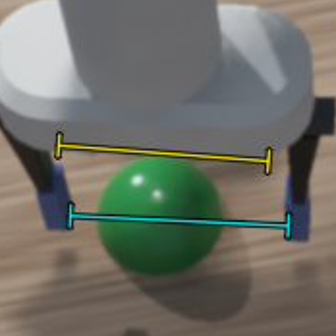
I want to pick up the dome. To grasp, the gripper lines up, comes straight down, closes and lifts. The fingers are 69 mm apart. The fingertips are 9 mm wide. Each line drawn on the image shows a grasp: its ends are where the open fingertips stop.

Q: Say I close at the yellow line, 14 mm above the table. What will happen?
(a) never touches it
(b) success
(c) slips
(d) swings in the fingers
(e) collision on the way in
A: c
